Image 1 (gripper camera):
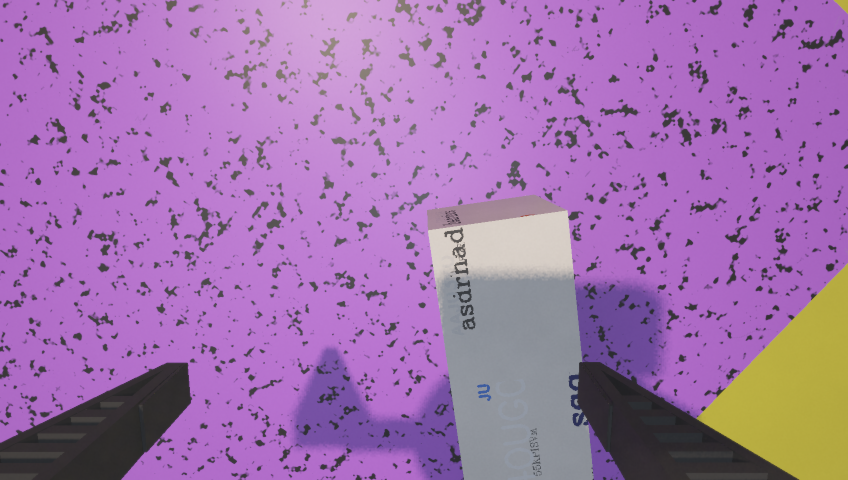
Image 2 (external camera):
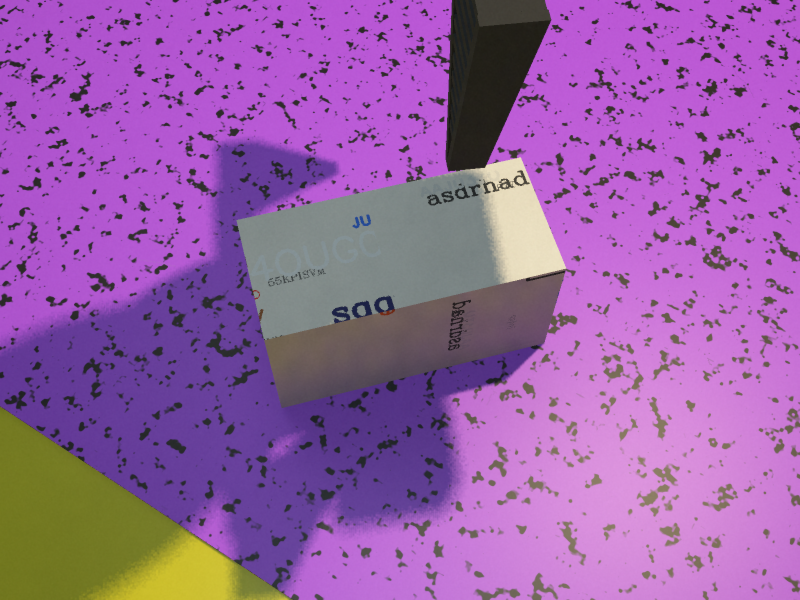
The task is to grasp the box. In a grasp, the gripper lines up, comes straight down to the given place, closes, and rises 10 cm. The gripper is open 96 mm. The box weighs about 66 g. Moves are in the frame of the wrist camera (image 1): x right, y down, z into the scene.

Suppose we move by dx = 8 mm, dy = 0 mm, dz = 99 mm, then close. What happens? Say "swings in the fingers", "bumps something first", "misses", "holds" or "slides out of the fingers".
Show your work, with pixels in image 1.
Open fingertips: [307, 322] and [531, 322]
Their height above the table: 12 mm
Way in: a finger hits the box at [557, 347].
Answer: bumps something first
